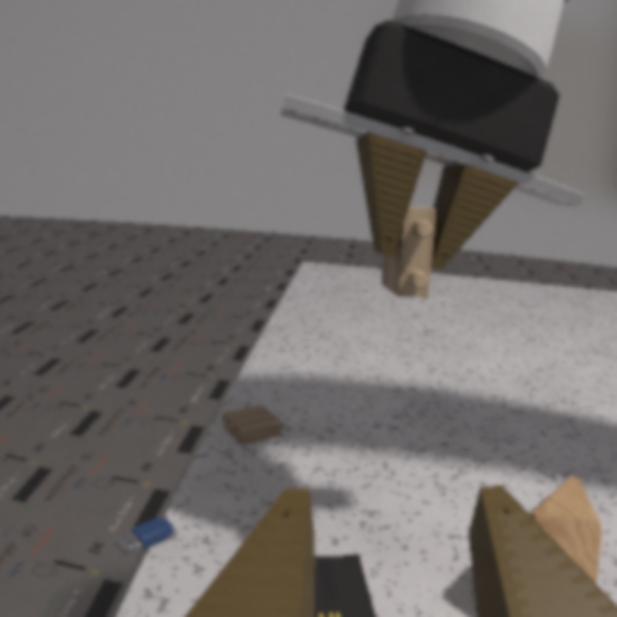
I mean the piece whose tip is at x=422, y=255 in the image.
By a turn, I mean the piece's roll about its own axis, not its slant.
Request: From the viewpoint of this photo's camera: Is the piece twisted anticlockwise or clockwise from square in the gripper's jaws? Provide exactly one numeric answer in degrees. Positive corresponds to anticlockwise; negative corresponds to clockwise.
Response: 12
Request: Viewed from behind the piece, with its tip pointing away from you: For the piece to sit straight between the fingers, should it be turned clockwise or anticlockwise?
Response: anticlockwise
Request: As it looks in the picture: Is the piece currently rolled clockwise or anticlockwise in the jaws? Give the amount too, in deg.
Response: anticlockwise, 12°
